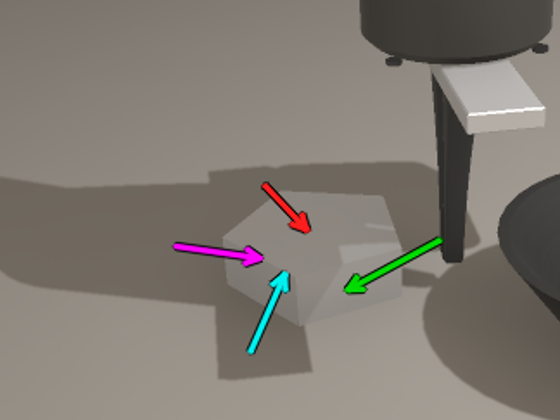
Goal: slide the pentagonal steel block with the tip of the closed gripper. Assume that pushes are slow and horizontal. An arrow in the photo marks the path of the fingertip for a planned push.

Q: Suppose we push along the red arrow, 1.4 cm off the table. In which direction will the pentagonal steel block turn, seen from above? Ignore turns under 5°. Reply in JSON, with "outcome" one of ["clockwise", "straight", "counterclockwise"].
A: {"outcome": "straight"}
